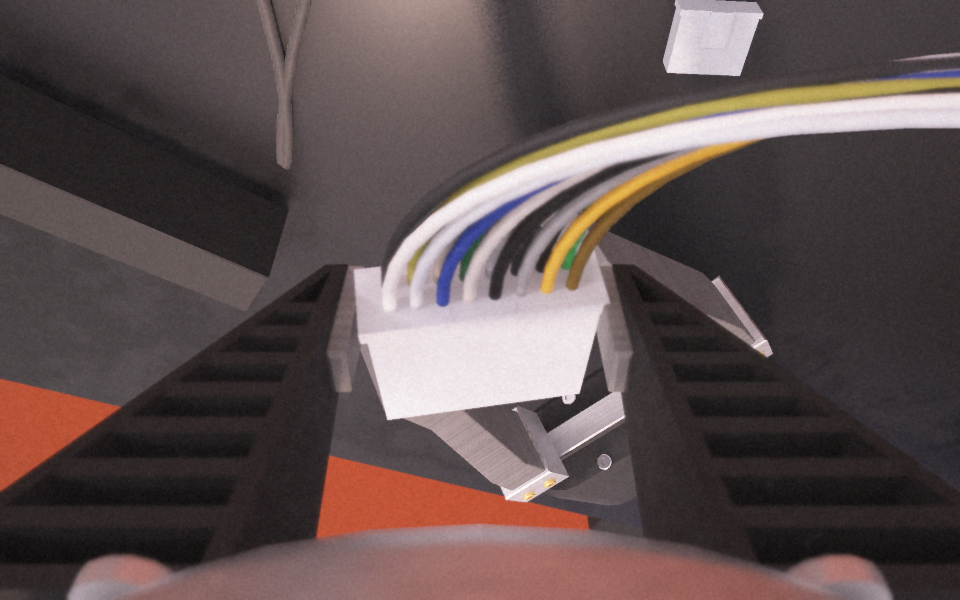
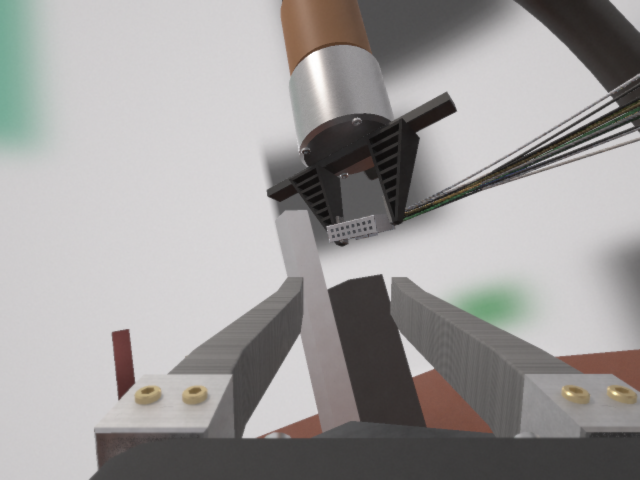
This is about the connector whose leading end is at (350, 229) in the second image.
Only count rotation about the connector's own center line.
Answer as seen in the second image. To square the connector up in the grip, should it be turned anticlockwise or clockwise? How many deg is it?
Anticlockwise, 9 degrees

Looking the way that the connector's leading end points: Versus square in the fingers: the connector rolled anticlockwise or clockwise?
Anticlockwise

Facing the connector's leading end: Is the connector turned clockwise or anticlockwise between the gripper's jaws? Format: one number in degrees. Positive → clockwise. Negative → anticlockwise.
9

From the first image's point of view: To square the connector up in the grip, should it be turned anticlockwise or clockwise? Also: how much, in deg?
Clockwise, 9 degrees

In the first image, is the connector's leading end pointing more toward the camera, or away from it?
Away
